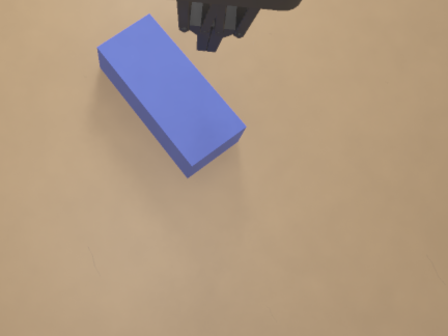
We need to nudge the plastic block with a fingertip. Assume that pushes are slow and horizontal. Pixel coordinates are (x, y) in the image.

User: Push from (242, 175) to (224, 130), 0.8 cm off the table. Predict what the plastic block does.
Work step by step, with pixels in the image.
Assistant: In the image, it goes mostly up.
The center of mass is at (168, 95). Projected to the push's height, it's at (167, 100).
The push's line passes right of the center of mass.
Pushing up, right of the center of mass, turns it counterclockwise.
Answer: It slides, and turns counterclockwise by about 10° (seen from above).
